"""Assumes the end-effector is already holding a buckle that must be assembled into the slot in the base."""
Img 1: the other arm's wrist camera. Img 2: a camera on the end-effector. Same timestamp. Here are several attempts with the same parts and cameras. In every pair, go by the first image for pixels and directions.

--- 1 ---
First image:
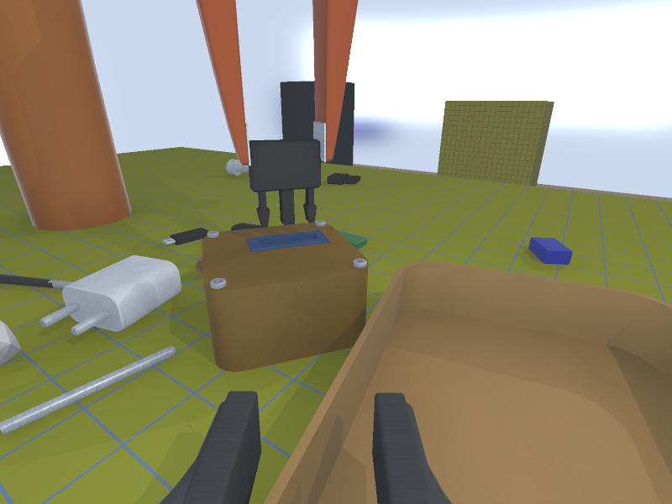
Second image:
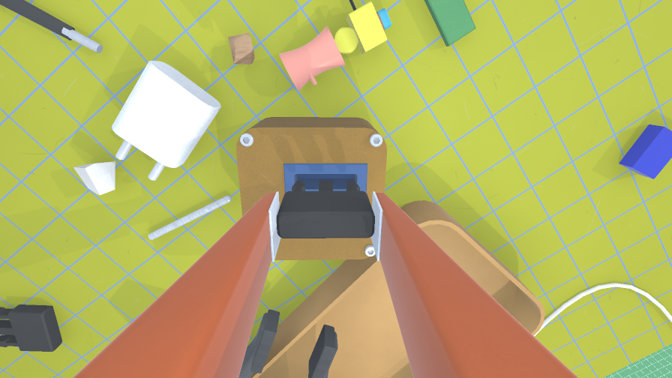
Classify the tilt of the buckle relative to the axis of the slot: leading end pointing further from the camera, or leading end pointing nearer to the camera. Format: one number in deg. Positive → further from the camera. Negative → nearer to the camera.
0
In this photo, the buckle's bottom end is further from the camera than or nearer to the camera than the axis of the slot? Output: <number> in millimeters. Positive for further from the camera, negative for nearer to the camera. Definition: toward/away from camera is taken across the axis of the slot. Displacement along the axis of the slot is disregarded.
0.0
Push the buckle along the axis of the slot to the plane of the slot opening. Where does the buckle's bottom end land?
[288, 238]

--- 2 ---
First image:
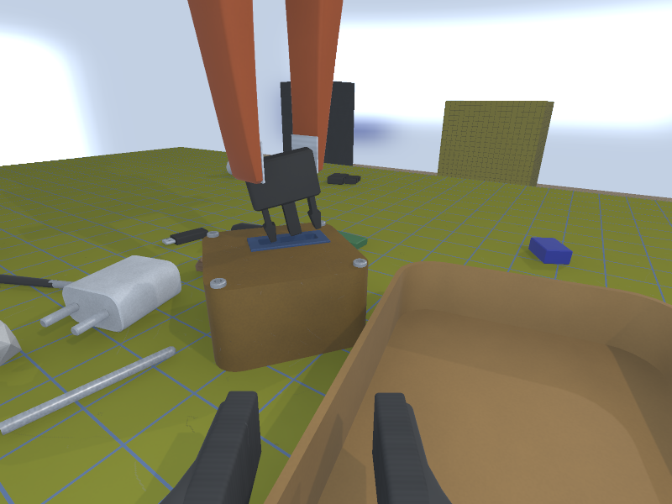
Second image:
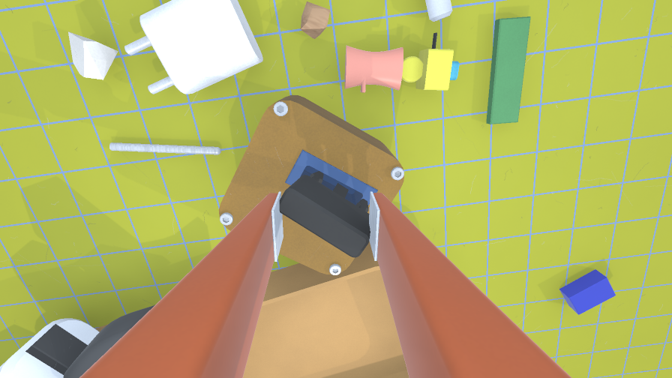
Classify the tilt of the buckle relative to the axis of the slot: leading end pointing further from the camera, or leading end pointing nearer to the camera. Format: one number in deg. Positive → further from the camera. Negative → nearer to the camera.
4
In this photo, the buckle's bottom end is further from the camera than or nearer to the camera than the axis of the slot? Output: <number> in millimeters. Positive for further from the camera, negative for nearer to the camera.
1.0
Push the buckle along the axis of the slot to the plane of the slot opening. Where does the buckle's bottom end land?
[295, 238]

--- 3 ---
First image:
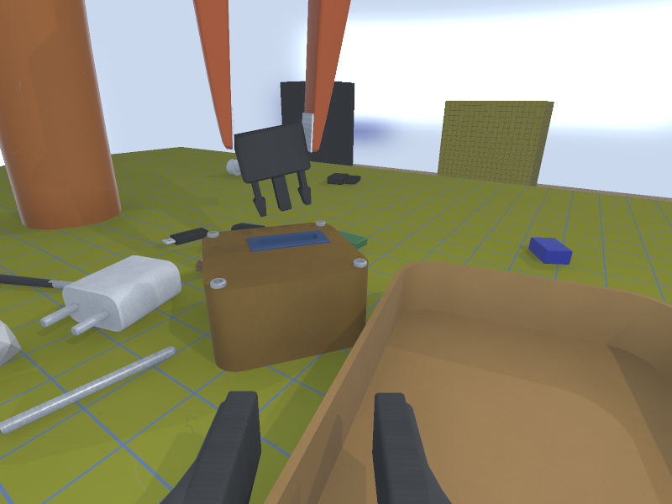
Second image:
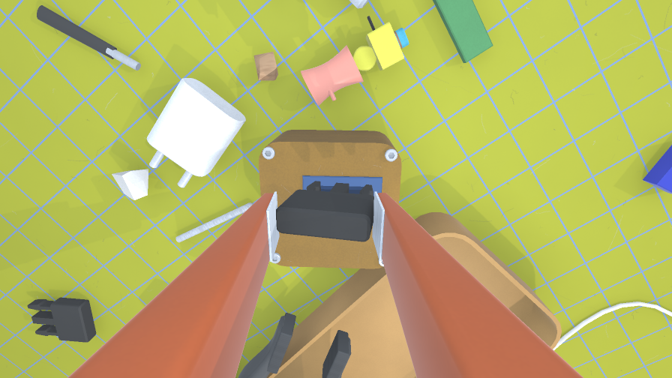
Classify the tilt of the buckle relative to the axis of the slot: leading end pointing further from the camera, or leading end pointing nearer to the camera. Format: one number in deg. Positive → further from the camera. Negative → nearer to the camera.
1
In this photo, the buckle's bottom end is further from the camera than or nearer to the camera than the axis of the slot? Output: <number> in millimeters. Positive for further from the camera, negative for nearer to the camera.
6.5
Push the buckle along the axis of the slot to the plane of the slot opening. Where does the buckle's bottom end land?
[286, 234]

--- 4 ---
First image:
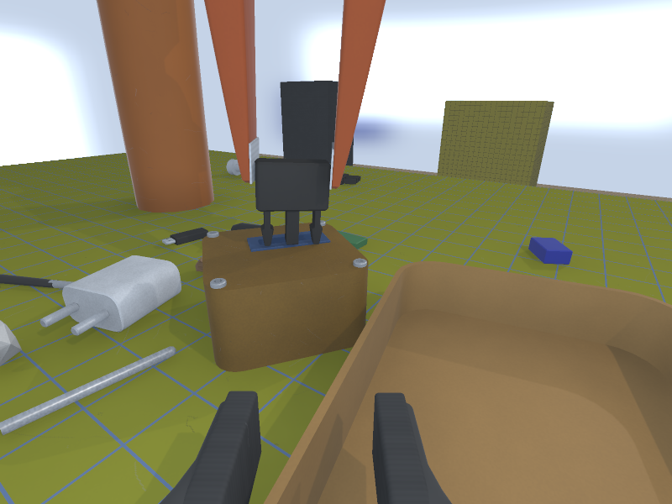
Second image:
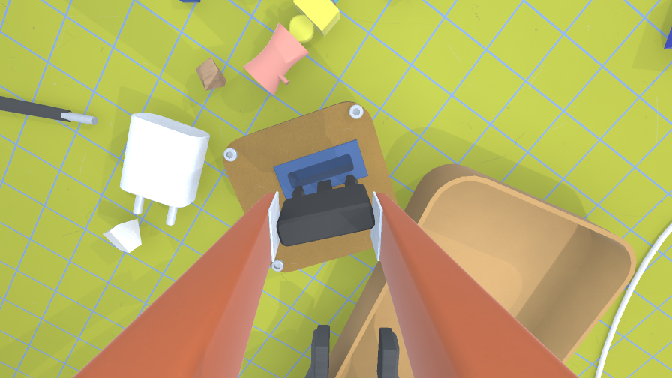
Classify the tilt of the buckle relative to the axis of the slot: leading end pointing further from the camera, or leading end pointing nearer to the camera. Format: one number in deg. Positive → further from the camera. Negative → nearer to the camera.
4
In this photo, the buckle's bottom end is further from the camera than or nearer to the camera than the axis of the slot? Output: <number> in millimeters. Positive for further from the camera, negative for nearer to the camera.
-7.2
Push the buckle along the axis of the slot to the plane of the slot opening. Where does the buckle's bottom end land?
[291, 244]
